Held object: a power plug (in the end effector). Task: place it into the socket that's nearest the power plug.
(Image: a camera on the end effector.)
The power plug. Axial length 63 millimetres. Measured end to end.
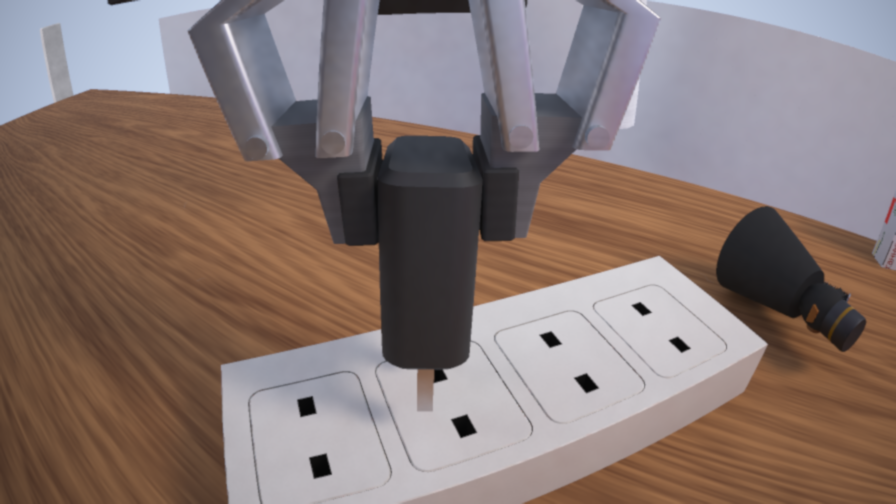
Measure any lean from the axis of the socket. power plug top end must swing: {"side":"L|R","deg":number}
{"side":"L","deg":3}

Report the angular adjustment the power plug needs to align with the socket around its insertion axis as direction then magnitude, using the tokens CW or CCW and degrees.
CCW 18

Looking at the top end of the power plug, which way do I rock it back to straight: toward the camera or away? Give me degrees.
Toward the camera, 7°

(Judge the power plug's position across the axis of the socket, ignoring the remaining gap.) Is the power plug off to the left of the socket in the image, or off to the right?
It's off to the left.

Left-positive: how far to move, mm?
-7 mm
